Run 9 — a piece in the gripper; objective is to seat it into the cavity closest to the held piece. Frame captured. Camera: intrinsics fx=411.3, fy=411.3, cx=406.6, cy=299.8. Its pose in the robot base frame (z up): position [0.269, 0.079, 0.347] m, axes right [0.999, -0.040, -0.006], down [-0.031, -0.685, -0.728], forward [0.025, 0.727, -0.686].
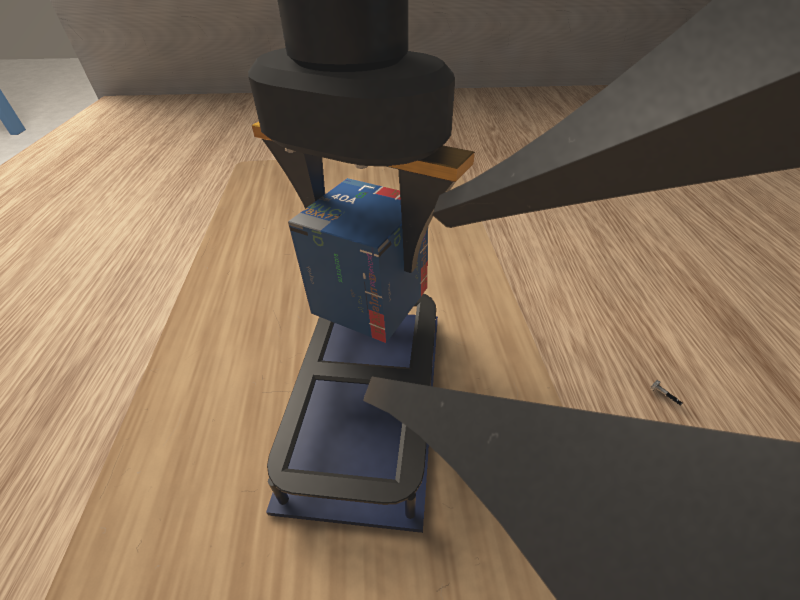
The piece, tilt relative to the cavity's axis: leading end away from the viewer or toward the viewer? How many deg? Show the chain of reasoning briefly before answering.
If it were straight, the piece would be seen about 47° from end-on
It's seen about 48° from end-on
Its rear end leans 48 - 47 = 1° away from the viewer, so its leading end points toward the viewer
Final answer: toward, 1 deg
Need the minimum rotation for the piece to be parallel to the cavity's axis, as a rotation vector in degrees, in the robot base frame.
[1, 1, 0]
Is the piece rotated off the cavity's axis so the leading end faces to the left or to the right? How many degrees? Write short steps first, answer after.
Leading end at (370, 300)
50 mm back along its center line: (362, 227)
If it were straight, that would be at (364, 228)
The difference has a component of 1.6 px to the left
At about 2.01 px/mm, that's 1.6 / 2.01 = 0.8 mm
Its rear end leans asin(0.8 / 50) = 1° that way, so its leading end points to the right
Final answer: right, 1 deg
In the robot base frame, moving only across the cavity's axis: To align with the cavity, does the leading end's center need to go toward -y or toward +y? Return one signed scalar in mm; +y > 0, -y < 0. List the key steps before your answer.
Move to the right ≈ -0.8 mm, along [1.00, 0.09, 0.00]
Move away from the viewer ≈ -3.0 mm, along [-0.09, 1.00, 0.00]
y: -0.8 × 0.09 + -3.0 × 1.0 = -3.1 mm
Final answer: -3.1
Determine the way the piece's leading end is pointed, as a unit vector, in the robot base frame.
[0.02, -0.02, -1.00]
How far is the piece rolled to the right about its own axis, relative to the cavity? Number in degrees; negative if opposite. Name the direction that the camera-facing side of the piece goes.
-22
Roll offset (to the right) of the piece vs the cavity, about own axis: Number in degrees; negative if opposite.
-22
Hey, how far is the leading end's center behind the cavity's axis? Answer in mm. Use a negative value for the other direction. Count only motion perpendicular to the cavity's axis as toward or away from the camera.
3.0
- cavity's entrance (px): (372, 330)
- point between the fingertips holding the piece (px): (365, 255)
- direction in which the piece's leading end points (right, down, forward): [0.02, 0.74, 0.68]
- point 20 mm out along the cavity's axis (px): (370, 306)
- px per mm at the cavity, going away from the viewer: 1.2
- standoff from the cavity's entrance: 21.8 mm
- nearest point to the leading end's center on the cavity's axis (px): (369, 304)
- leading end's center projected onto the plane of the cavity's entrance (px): (373, 326)
